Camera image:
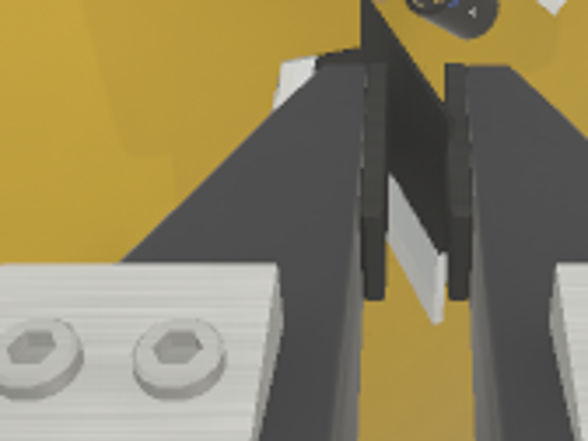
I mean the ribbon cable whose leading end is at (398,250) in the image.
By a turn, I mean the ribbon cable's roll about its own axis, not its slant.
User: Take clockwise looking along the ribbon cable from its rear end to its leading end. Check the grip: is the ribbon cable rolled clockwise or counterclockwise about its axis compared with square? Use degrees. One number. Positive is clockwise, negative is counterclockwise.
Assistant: -22
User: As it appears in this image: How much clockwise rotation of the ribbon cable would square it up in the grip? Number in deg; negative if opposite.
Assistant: 22
